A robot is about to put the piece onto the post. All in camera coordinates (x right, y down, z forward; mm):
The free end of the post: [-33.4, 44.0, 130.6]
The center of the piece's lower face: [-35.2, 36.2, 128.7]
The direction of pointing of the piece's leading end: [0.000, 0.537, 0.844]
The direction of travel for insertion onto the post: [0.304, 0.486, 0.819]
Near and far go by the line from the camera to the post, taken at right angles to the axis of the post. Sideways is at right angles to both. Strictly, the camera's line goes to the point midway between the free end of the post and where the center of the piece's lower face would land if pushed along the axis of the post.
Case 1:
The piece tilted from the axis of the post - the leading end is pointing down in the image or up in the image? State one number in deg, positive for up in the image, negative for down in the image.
-9
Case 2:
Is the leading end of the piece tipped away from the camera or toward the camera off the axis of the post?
away
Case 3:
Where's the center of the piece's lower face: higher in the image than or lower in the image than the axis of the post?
higher
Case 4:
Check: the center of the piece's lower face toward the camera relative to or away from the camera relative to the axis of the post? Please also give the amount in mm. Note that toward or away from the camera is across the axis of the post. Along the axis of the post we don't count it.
2.3 mm away
